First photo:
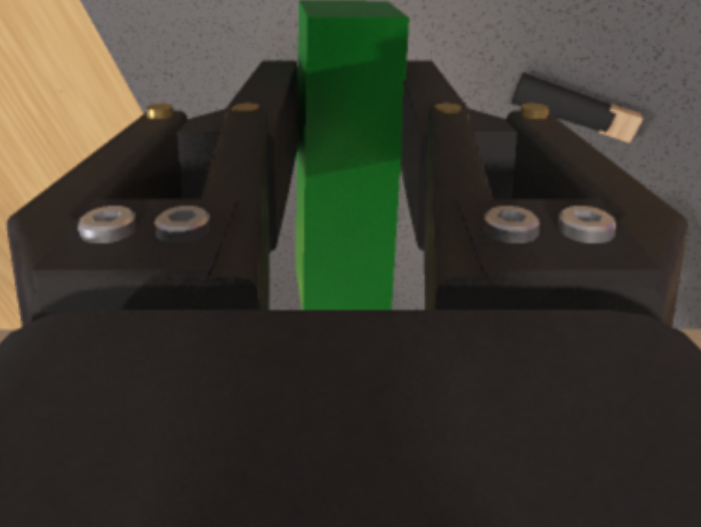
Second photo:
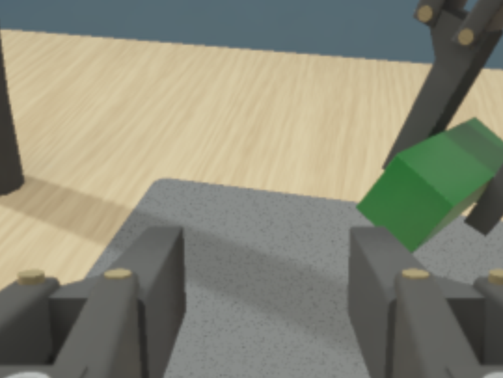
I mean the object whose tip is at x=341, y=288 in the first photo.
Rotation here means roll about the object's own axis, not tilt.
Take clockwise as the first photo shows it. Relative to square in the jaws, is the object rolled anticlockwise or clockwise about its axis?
anticlockwise

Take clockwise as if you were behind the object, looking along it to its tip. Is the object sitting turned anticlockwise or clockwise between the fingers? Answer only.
anticlockwise

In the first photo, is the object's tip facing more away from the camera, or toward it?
away
